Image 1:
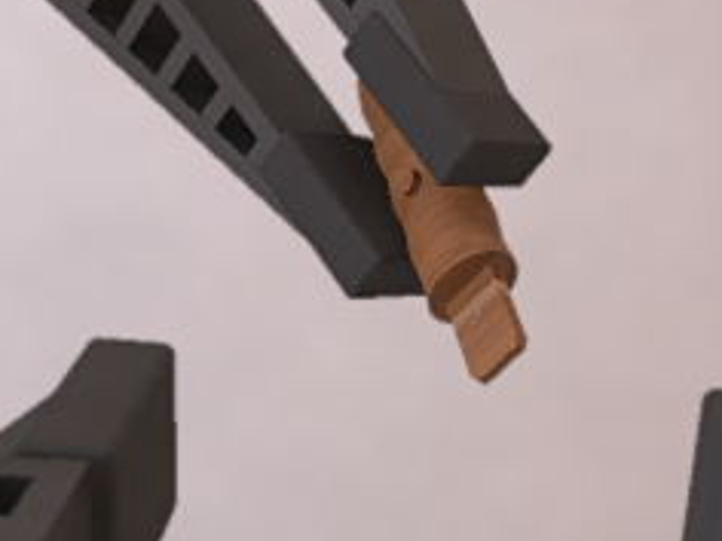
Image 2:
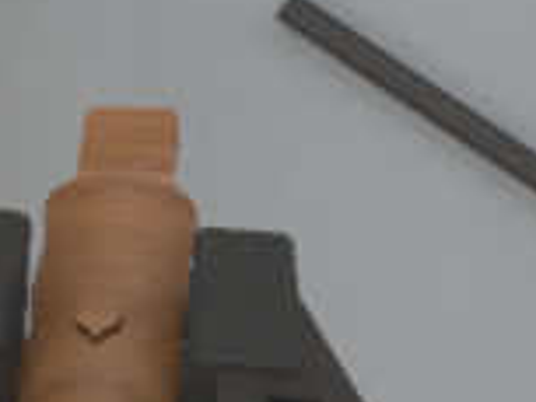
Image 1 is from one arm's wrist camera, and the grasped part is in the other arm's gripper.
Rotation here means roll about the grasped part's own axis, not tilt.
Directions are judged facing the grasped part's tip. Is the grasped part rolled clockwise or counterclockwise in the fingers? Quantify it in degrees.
5 degrees clockwise
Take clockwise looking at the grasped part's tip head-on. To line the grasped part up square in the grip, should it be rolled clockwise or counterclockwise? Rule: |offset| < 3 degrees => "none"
counterclockwise
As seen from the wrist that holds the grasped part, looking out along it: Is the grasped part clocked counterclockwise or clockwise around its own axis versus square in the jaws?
counterclockwise
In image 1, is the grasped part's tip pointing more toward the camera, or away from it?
toward
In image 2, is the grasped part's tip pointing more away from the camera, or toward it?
away
